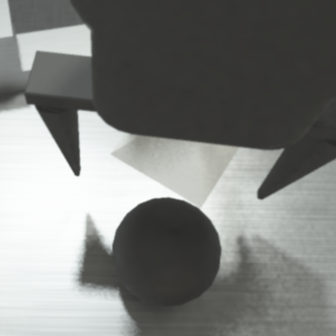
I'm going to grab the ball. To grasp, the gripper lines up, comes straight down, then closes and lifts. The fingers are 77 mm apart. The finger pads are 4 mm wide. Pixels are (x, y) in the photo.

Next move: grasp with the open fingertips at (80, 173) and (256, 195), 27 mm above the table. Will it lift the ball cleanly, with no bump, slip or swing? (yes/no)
no
